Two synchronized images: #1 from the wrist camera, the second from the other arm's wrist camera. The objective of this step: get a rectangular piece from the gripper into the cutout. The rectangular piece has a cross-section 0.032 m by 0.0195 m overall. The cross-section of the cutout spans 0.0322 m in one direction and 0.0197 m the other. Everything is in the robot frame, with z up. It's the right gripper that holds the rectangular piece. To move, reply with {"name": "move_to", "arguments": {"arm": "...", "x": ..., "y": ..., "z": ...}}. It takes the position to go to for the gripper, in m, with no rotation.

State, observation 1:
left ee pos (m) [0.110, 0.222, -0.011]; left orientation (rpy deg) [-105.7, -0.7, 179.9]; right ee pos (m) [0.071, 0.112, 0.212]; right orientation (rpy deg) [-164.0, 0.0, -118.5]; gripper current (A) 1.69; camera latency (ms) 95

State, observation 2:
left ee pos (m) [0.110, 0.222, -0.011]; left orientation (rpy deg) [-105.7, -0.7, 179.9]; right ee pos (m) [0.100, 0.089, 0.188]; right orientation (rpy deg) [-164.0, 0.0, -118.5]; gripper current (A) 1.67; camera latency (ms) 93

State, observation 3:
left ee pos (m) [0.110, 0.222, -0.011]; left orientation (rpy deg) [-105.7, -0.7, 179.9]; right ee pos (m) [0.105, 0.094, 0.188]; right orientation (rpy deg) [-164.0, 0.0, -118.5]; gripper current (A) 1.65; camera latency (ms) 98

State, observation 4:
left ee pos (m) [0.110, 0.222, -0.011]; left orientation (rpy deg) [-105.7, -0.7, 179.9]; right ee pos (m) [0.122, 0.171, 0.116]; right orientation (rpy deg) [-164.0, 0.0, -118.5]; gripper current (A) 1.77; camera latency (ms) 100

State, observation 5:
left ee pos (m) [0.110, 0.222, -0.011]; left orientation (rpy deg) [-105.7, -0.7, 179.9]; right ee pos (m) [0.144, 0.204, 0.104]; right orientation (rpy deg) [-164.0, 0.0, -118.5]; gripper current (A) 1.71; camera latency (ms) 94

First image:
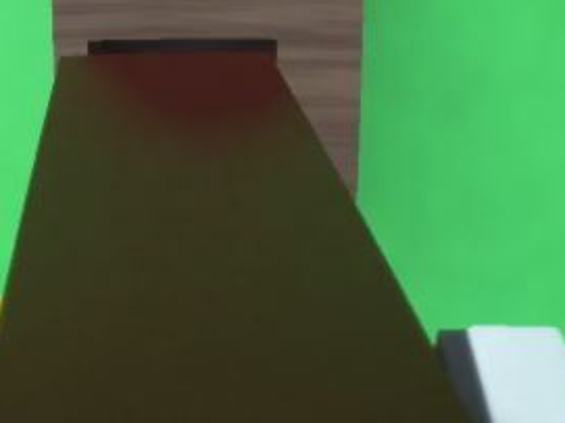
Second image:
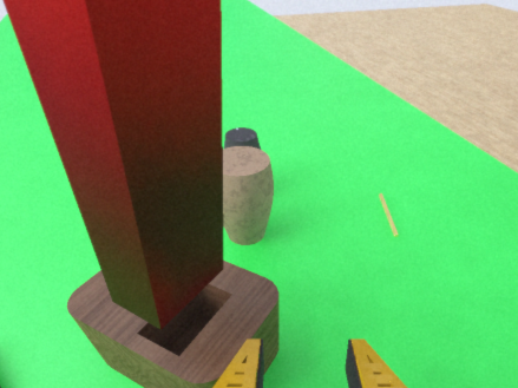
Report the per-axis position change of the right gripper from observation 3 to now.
[0.039, 0.110, -0.084]
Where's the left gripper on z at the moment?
-0.011
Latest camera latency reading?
94 ms
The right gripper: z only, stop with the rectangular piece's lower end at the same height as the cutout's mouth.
{"name": "move_to", "arguments": {"arm": "right", "x": 0.144, "y": 0.204, "z": 0.087}}
